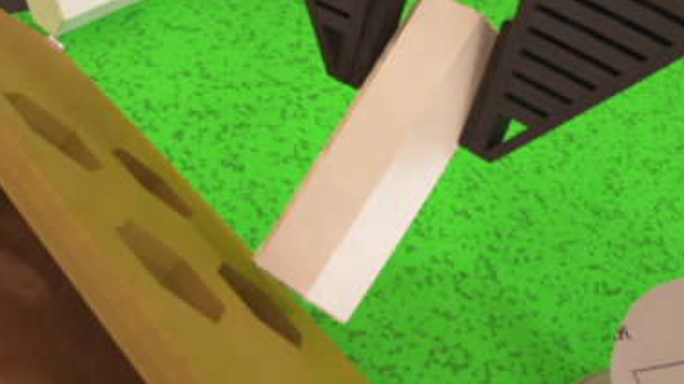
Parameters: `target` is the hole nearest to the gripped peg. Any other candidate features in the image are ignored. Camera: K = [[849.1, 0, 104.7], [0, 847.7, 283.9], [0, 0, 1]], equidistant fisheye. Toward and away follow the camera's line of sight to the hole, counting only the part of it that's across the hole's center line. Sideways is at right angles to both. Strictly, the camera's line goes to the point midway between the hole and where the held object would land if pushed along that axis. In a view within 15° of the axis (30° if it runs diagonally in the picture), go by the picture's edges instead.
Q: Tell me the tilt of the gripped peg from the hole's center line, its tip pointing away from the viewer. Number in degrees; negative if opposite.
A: -7
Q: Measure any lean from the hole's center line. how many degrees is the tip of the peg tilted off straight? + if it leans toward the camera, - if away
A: +7°
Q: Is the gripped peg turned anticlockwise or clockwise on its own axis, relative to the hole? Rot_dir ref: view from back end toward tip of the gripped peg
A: anticlockwise
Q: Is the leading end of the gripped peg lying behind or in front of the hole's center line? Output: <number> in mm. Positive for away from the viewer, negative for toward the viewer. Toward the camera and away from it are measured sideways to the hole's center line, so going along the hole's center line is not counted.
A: 7.5
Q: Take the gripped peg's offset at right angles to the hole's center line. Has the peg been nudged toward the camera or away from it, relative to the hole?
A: Away from it
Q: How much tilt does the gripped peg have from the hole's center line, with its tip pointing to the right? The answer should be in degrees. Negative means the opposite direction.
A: 10
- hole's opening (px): (261, 304)
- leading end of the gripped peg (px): (296, 292)
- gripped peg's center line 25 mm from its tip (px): (379, 162)
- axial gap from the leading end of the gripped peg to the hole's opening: 4.0 mm
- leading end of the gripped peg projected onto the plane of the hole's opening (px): (278, 309)
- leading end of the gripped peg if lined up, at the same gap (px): (279, 285)
